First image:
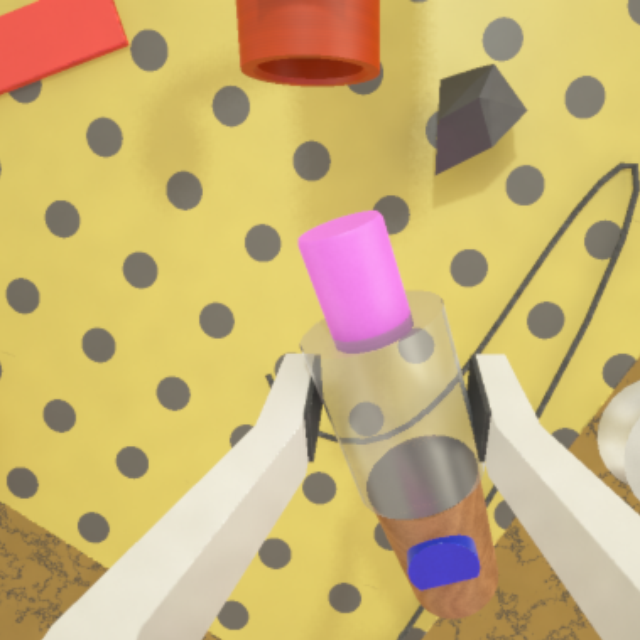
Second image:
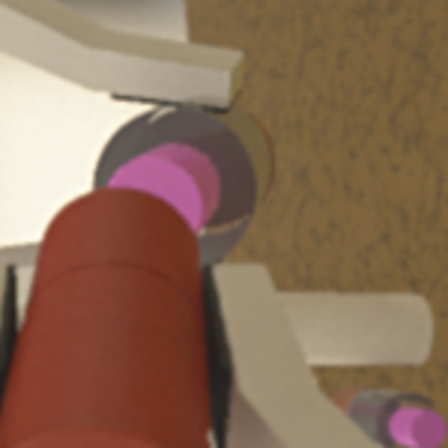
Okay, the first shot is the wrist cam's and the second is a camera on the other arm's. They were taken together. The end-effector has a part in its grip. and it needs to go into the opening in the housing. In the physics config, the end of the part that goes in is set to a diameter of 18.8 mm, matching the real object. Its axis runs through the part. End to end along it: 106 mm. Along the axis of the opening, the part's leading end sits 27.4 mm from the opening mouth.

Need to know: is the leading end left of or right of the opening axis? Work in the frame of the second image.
Right
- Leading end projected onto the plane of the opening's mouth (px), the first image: (335, 78)
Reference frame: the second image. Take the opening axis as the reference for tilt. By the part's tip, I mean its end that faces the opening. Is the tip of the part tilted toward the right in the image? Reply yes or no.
no
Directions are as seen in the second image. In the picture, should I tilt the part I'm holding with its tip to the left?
No
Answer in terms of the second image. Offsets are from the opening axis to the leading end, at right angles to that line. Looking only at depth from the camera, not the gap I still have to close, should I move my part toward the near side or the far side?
Toward the near side.
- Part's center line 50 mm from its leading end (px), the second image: (191, 175)
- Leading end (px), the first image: (338, 225)
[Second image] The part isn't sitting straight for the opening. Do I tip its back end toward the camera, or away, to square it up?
Toward
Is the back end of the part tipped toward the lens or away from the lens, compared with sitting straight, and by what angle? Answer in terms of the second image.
Away from the lens, 17°
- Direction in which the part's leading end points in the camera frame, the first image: [-0.29, -0.84, -0.46]
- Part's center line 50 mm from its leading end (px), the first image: (403, 420)
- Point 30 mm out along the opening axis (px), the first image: (316, 240)
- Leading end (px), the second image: (153, 207)
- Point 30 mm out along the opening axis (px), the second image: (125, 180)
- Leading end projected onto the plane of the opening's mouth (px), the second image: (151, 283)
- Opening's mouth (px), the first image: (311, 72)
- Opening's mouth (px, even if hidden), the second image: (118, 260)
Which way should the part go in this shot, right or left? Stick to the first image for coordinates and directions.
It should go left.
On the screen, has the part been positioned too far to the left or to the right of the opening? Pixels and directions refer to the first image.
It has been positioned too far to the right.
